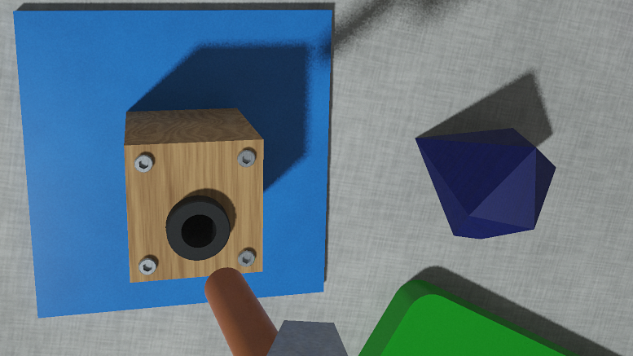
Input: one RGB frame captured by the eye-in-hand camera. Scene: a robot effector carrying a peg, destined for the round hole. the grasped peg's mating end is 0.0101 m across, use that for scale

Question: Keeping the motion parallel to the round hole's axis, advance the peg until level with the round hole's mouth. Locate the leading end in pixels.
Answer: (206,226)

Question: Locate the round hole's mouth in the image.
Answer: (198,231)

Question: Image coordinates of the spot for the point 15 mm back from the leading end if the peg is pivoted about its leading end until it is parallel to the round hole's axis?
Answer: (234,318)

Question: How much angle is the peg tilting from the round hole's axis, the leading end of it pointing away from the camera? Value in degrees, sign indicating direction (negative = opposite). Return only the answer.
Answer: 0

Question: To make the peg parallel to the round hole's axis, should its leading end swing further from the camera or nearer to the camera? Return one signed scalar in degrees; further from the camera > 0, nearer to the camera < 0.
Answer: 0

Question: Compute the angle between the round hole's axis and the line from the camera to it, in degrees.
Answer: 23

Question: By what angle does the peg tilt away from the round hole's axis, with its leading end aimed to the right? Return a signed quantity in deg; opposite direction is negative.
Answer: -6

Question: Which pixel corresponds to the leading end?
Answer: (224,286)

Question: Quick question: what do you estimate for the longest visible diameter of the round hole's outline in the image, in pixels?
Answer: 36

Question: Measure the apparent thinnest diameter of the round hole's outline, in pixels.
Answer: 33

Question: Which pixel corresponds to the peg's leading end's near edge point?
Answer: (219,269)

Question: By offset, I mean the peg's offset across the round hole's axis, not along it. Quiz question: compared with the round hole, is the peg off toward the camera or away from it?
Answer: Toward it

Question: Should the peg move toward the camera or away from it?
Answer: away
